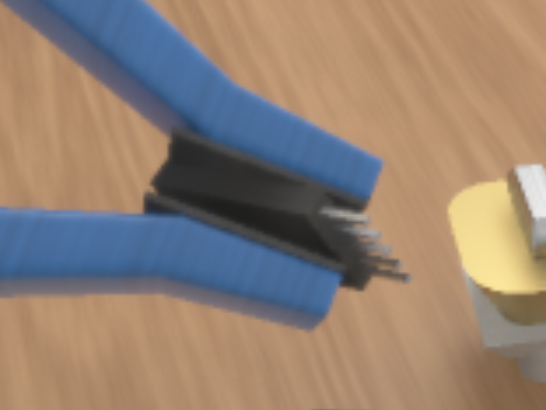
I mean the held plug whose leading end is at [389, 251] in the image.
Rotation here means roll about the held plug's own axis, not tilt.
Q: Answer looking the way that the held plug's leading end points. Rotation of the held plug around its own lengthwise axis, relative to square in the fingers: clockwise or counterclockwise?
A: Counterclockwise
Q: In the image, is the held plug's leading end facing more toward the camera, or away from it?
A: Toward
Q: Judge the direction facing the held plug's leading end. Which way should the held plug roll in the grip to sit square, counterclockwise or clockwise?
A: Counterclockwise
